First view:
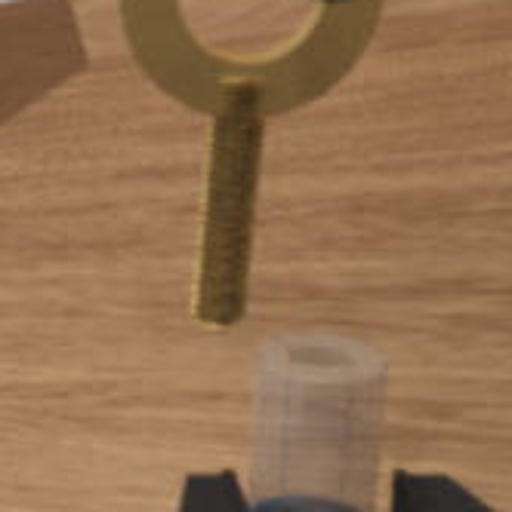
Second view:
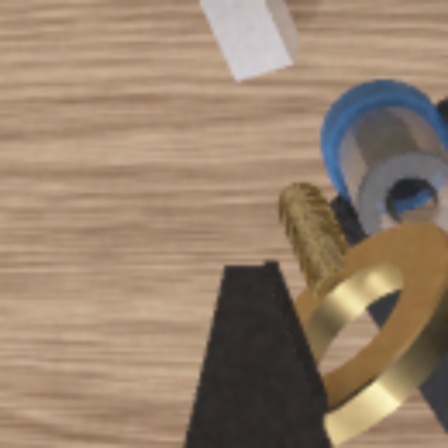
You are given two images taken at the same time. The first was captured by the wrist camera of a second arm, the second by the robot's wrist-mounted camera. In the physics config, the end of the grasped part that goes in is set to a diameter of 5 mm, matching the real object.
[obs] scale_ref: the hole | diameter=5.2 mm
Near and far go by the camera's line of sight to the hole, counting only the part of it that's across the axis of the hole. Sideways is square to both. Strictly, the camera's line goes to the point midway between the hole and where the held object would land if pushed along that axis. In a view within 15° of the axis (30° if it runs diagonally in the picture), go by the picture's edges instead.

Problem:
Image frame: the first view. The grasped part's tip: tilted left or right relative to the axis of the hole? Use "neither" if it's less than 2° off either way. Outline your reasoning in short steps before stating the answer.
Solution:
Tip at [217, 318]
20 mm back along its center line: [238, 103]
If it were straight, that would be at [228, 98]
The difference has a component of 10.7 px right
At about 11.99 px/mm, that's 10.7 / 11.99 = 0.9 mm
Its tail end leans asin(0.9 / 20) = 3° that way, so its tip points left
Final answer: Left

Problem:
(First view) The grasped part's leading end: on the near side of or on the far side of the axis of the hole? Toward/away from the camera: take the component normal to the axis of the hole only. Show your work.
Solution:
The first view: tip at [217, 318], hole at [322, 353]
The second view: tip at [300, 204], hole at [412, 203]
Let g be the gap along the axis, d the offset away from the first view's camera, and s the offset to the right in the first view
s ≈ -9.2 mm
In the first view it looks 2.4 mm out along the axis: 0.93 g + 0.37 d + 0.02 s = 2.4
In the second view it looks -4.4 mm out along the axis: 0.34 g - 0.93 d - 0.12 s = -4.4
Solving: g = 0.4 mm, d = 6.1 mm
Final answer: Far side

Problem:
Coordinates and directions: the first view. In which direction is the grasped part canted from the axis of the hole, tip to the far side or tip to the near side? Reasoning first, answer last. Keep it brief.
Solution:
If it were straight, the grasped part would be seen about 69° from end-on
It's seen about 65° from end-on
Its tail end leans 69 - 65 = 4° to the near side, so its tip points to the far side
Final answer: Far side
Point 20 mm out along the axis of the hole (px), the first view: [340, 123]
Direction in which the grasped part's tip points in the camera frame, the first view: [-0.03, 0.91, 0.42]
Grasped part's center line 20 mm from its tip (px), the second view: [336, 283]
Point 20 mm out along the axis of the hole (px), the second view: [446, 274]
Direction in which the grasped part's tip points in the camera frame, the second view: [-0.02, -0.28, 0.96]
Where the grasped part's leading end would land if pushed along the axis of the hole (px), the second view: [300, 203]
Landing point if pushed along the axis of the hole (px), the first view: [217, 321]
